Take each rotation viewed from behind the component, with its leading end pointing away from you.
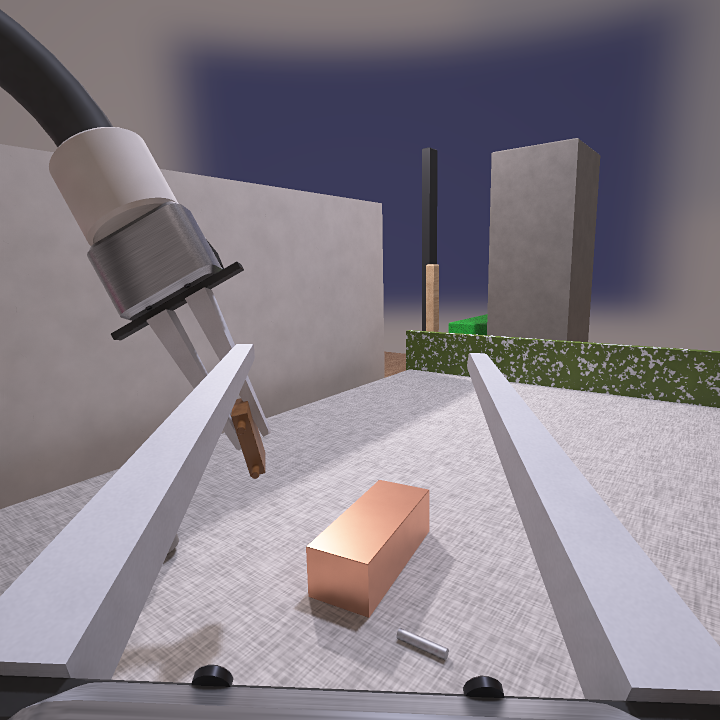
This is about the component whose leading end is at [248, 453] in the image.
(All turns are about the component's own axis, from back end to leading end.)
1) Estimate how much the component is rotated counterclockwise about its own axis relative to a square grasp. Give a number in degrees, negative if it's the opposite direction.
17
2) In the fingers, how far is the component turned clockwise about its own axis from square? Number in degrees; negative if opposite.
-17
